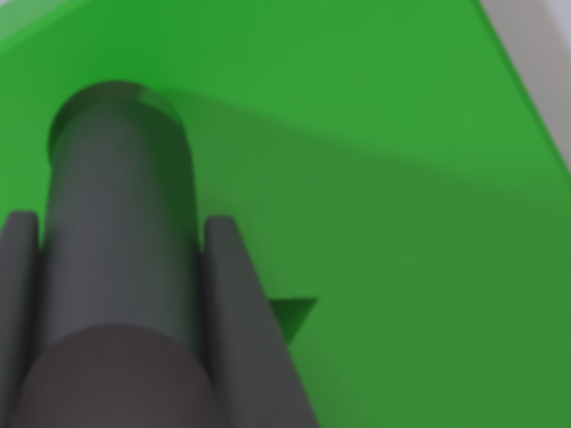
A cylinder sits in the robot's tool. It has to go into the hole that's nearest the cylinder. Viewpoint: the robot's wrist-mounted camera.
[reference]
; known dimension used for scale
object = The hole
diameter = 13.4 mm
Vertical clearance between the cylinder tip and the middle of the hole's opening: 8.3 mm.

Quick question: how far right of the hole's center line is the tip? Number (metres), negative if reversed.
0.0005

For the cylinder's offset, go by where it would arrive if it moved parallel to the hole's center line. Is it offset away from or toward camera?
Toward

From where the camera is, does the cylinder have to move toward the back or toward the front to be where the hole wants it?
back

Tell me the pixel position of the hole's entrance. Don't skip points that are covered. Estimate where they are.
(117, 148)

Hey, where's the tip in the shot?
(122, 168)

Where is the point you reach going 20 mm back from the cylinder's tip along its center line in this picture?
(121, 250)

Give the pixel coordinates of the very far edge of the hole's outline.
(115, 214)

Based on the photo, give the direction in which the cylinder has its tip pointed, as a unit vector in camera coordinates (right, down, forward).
[-0.03, -0.44, 0.90]

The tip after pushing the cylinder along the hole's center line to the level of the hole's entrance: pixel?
(123, 139)
